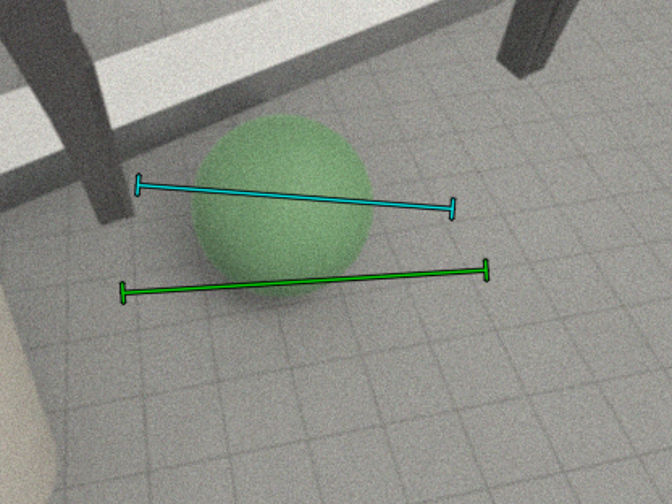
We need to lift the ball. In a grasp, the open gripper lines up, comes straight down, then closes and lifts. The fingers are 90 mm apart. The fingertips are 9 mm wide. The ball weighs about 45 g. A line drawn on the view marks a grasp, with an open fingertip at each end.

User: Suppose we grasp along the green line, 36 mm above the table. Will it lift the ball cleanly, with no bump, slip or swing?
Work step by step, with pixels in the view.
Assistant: Open fingertips: (122, 292) and (486, 270)
Way in: clear.
Between the pads: nothing. They close 4 mm to the side of it.
Answer: No
